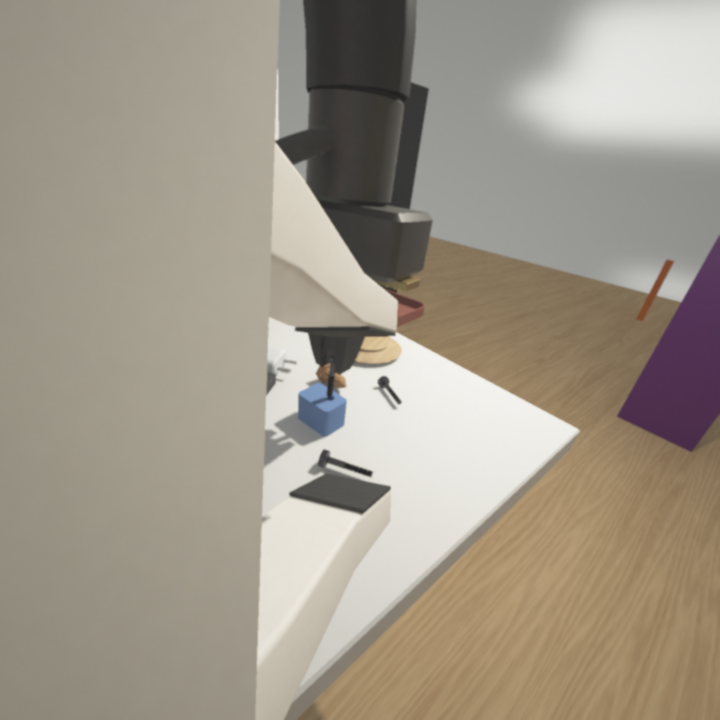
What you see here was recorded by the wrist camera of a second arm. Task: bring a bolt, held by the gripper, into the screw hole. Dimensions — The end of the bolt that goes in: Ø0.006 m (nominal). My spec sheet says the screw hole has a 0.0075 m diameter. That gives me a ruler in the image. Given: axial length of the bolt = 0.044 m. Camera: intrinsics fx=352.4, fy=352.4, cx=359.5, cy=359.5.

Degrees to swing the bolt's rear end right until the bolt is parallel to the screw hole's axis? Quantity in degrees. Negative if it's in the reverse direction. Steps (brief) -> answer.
Tip at (329, 395)
30 mm back along its center line: (332, 368)
If it were straight, that would be at (331, 367)
The difference has a component of 1.4 px right
At about 1.13 px/mm, that's 1.4 / 1.13 = 1.2 mm
Its rear end leans asin(1.2 / 30) = 2° that way, so its tip points left
So: -2

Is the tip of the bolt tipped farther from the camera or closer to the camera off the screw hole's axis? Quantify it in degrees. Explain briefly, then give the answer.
If it were straight, the bolt would be seen about 55° from end-on
It's seen about 53° from end-on
Its rear end leans 55 - 53 = 2° closer to the camera, so its tip points farther from the camera
So: 2° farther
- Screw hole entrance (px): (329, 397)
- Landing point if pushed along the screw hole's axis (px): (329, 397)
